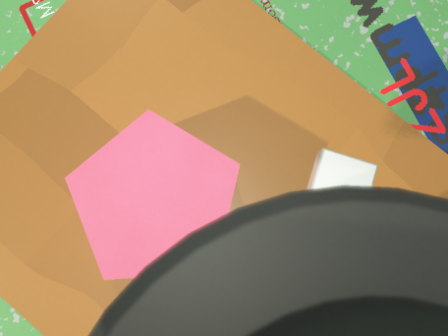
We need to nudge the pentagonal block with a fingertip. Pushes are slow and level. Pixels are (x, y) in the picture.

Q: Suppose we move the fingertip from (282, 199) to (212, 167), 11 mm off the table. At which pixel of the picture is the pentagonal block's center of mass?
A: (159, 202)

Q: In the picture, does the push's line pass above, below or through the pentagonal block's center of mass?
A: Above it

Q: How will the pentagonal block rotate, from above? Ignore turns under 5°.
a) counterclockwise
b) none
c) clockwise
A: a
